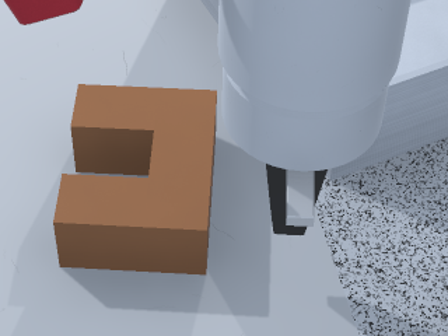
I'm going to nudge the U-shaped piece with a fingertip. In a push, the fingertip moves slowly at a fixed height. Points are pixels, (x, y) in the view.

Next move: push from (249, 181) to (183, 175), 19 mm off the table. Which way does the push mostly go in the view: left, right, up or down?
left

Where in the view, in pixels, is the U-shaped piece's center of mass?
(147, 176)

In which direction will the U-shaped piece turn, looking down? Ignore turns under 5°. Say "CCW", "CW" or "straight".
straight
